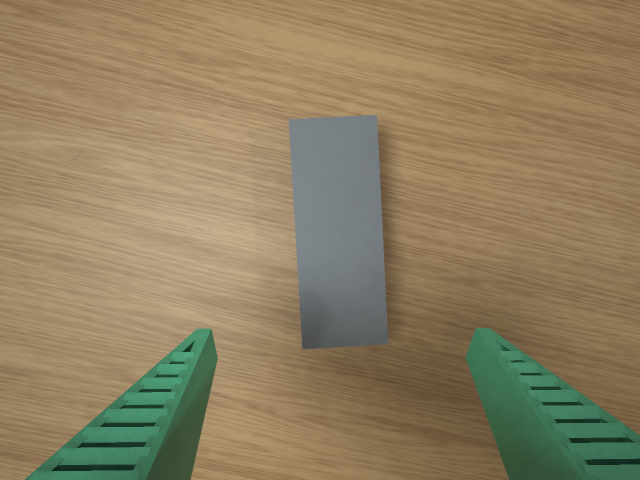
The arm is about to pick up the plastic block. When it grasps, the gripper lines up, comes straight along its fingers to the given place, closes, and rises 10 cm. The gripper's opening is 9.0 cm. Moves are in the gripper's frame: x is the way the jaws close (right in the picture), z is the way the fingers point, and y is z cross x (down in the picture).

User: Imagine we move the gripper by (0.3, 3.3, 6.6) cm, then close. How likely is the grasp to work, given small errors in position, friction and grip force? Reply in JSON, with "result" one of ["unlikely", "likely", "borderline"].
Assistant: {"result": "likely"}
